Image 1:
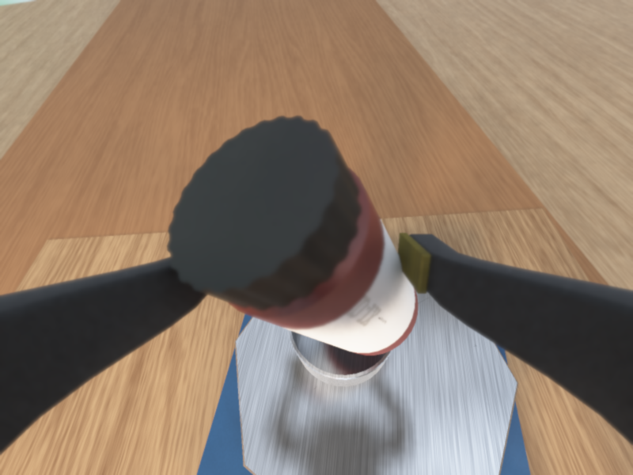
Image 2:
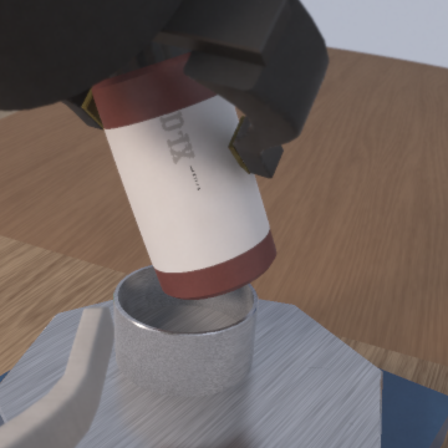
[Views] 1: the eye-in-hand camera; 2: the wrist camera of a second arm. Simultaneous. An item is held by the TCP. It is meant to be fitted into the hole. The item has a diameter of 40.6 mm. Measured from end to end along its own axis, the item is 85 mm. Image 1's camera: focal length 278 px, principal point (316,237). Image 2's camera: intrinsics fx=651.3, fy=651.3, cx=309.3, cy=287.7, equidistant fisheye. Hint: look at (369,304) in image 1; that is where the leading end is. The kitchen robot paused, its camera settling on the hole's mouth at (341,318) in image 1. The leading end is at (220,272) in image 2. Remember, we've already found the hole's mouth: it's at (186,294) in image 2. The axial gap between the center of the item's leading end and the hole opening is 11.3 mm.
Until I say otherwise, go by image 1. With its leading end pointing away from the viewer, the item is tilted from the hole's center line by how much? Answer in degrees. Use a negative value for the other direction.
9
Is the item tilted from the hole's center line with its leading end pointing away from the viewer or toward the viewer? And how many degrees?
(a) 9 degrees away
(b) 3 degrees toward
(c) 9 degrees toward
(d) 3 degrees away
a
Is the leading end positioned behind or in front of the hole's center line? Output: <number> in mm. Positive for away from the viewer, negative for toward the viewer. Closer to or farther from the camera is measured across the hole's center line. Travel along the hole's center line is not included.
3.8
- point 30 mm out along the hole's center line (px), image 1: (341,292)
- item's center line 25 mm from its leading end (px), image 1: (349,287)
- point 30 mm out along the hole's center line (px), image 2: (189,215)
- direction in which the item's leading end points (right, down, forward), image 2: [0.25, 0.87, 0.43]
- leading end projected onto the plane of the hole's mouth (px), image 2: (218,301)
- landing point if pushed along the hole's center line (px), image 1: (367,313)
